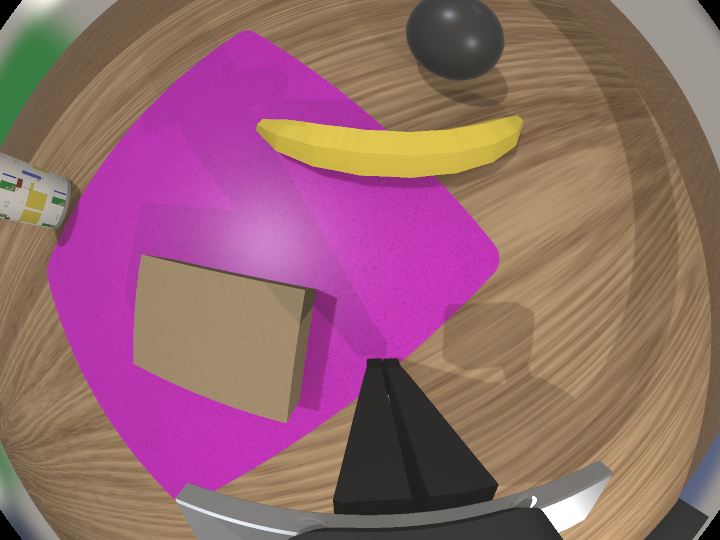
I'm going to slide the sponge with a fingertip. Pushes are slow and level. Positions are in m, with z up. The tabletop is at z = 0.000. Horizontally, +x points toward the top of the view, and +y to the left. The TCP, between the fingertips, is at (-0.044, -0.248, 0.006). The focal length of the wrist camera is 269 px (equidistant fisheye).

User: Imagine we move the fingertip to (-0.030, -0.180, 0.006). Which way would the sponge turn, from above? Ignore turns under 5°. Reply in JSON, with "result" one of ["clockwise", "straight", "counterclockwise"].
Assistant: {"result": "straight"}
